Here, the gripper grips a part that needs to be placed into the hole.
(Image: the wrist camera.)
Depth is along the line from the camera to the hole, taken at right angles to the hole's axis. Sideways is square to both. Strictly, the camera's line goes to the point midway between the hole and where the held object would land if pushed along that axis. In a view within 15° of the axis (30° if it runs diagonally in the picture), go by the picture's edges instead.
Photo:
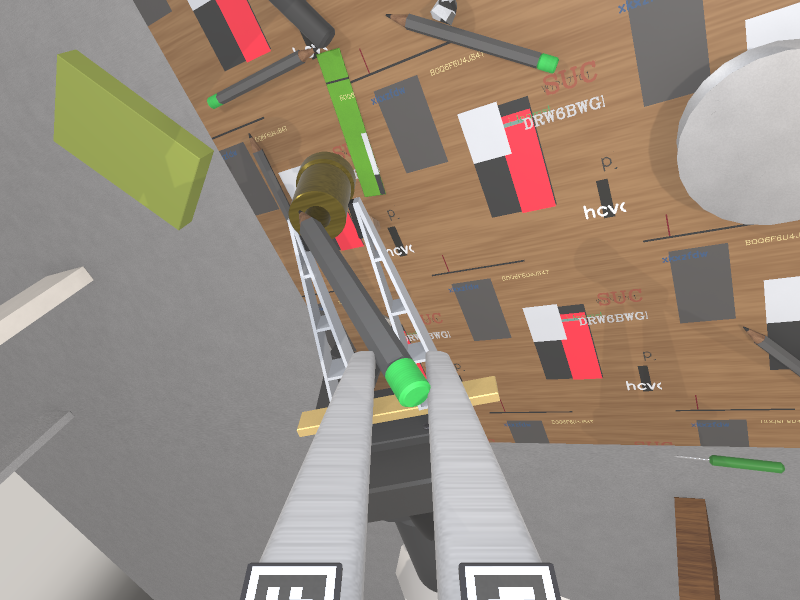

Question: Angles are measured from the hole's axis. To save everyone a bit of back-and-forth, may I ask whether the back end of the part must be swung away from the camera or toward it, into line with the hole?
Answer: Away

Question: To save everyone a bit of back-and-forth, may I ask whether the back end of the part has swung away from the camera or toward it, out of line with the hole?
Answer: Toward

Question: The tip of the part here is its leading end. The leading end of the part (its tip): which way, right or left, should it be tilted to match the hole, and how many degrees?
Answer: Right, 22.6°

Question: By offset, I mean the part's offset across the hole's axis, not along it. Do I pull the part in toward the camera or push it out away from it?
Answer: Push it out away from the camera, 1.3 mm.

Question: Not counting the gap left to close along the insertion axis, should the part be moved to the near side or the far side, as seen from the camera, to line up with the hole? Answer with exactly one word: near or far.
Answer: far

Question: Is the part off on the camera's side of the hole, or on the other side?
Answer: the camera's side

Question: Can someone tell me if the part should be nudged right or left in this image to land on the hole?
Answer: It should be nudged right.

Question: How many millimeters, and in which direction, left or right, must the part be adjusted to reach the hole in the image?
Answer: 7.5 mm, right

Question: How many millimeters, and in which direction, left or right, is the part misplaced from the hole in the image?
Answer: 7.5 mm, left
